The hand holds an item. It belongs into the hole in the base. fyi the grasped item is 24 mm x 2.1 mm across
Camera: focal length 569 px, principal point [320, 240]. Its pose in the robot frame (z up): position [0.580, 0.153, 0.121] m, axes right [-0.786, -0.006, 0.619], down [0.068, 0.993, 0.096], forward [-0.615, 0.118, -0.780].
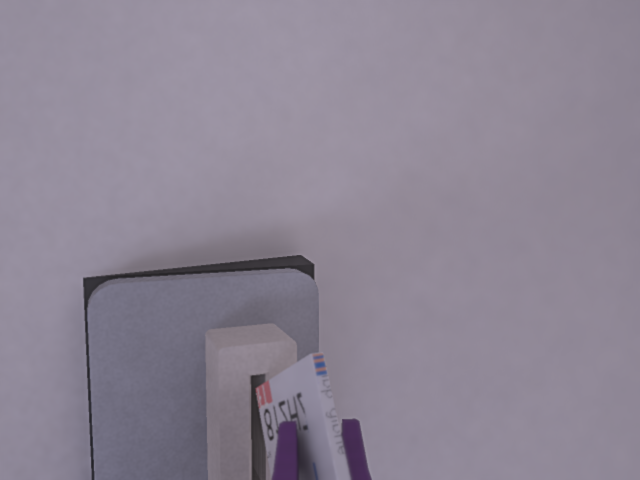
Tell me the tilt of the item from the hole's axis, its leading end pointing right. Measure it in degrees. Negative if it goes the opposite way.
-2
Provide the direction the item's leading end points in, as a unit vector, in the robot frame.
[-0.22, 0.49, -0.85]
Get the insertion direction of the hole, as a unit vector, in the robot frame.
[-0.28, 0.00, -0.96]
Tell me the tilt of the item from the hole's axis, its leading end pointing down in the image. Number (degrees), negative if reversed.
29
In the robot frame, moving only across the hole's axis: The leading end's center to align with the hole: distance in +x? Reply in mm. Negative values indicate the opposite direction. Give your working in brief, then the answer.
Move right ≈ -0.5 mm, along [-0.96, -0.01, 0.28]
Move down in the image ≈ -0.1 mm, along [-0.01, 1.00, 0.00]
x: -0.5 × -0.96 + -0.1 × -0.01 = 0.5 mm
Answer: 0.5
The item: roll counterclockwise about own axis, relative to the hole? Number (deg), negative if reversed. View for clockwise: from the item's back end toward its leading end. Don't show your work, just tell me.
2
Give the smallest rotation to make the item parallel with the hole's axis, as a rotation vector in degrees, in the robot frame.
[-28, 2, 8]
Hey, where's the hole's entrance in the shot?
[259, 434]
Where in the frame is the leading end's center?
[271, 450]
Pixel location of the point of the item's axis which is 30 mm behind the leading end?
[329, 436]
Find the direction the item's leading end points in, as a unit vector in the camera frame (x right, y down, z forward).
[-0.36, 0.39, 0.85]
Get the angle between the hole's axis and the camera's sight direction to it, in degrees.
30°
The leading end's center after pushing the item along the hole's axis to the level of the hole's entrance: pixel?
[261, 435]
